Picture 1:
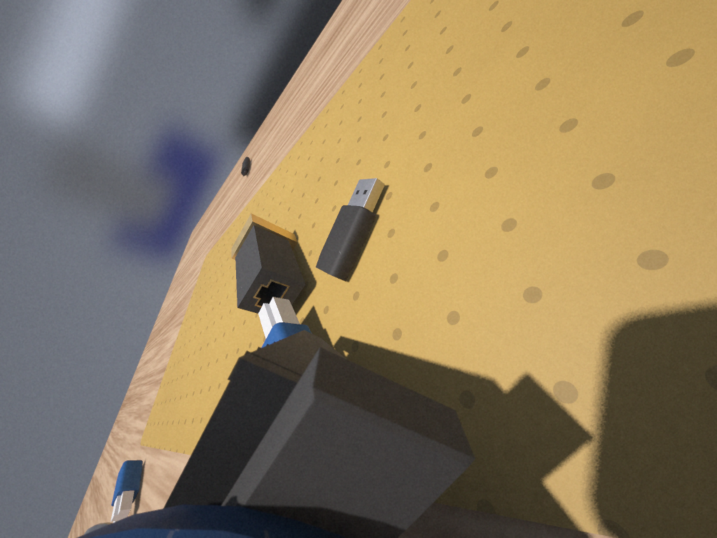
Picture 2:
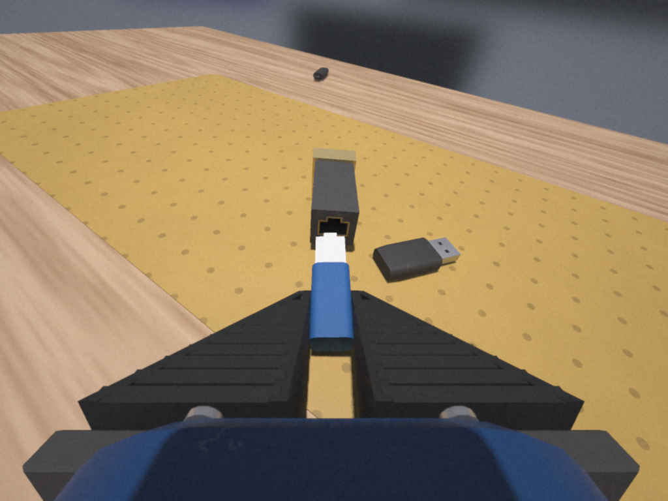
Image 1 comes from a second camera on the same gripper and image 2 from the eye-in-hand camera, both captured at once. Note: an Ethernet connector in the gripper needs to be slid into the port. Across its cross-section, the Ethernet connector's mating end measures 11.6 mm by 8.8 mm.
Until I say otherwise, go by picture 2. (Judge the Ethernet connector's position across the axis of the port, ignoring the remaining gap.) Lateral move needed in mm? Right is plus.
1.3 mm
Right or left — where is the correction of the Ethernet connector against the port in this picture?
Right
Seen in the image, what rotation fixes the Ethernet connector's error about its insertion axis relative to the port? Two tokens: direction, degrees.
clockwise 5
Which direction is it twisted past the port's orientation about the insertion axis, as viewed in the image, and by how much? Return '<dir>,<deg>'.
counterclockwise,5
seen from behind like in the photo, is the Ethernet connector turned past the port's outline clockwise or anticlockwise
anticlockwise
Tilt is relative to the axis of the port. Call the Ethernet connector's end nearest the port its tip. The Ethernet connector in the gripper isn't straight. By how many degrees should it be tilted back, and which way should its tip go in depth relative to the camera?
6°, tip away from the camera
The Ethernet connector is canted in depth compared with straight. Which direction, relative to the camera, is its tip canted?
Toward the camera
